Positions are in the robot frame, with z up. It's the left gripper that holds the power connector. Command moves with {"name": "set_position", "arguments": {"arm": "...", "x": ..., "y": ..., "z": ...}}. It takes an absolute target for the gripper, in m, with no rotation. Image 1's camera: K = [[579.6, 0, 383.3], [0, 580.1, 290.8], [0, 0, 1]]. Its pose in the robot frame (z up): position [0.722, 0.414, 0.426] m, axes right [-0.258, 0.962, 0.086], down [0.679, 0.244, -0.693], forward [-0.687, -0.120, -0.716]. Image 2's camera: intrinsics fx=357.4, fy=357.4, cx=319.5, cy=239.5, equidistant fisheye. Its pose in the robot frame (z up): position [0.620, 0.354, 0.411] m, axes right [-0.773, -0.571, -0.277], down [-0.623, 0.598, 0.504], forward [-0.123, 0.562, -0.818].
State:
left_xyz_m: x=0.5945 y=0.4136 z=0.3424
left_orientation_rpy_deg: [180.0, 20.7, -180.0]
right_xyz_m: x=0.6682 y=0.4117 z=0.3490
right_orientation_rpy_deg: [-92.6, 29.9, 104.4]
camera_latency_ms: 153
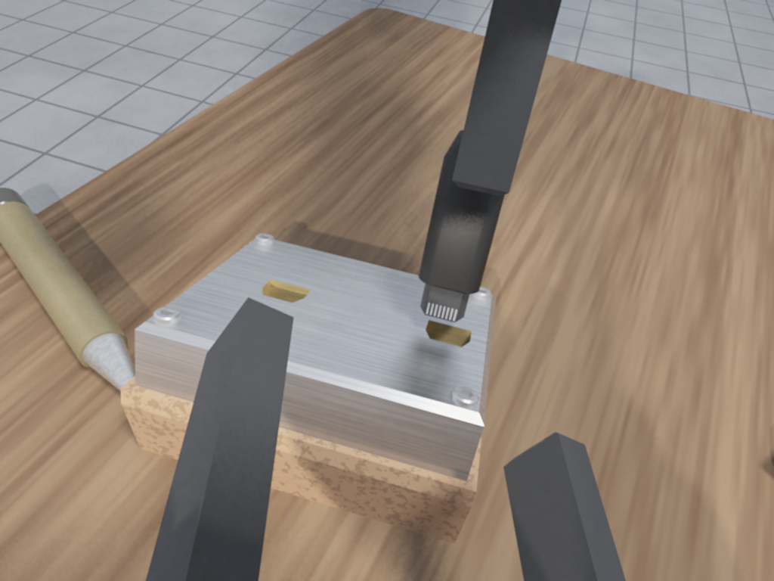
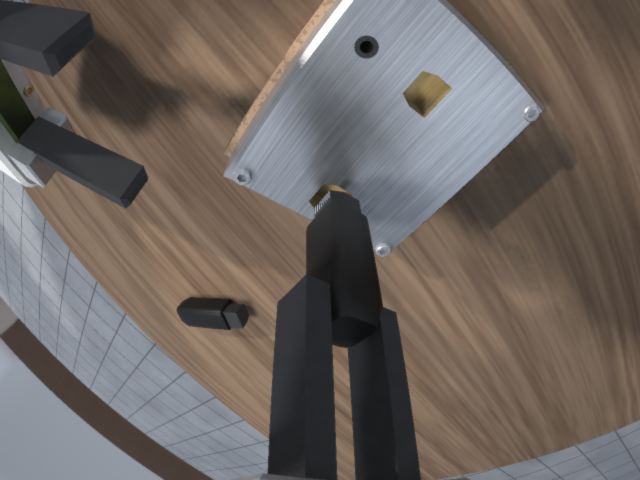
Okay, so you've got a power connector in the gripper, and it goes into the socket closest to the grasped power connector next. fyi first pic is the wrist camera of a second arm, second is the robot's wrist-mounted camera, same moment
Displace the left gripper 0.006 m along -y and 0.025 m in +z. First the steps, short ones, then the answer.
Now at x=0.5945 y=0.4136 z=0.3424
Move by x=0.0000 y=-0.0060 z=0.0250
x: 0.5945 + 0.0000 = 0.5945
y: 0.4136 - 0.0060 = 0.4076
z: 0.3424 + 0.0250 = 0.3674
Answer: {"name": "set_position", "arguments": {"arm": "left", "x": 0.5945, "y": 0.4076, "z": 0.3674}}

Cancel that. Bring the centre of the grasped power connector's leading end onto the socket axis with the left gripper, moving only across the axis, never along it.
{"name": "set_position", "arguments": {"arm": "left", "x": 0.5944, "y": 0.4168, "z": 0.3424}}
